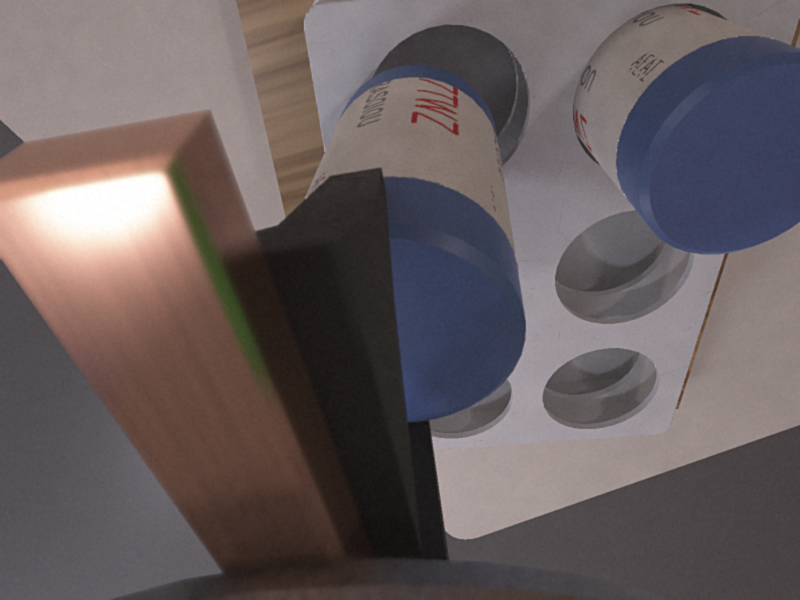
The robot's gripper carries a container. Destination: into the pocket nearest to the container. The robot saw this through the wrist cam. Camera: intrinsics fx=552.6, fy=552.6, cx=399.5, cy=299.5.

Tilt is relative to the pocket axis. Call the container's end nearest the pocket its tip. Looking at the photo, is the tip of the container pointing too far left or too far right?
It's pointing too far right.

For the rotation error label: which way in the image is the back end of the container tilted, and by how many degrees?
Left, 5.8°

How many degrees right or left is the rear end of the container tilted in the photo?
5.8° left.

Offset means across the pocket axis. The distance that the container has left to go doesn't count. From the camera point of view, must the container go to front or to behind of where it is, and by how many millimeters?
To front, 5.2 mm

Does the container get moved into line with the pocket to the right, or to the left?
right

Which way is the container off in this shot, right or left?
It's off to the left.

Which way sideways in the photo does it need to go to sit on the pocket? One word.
right
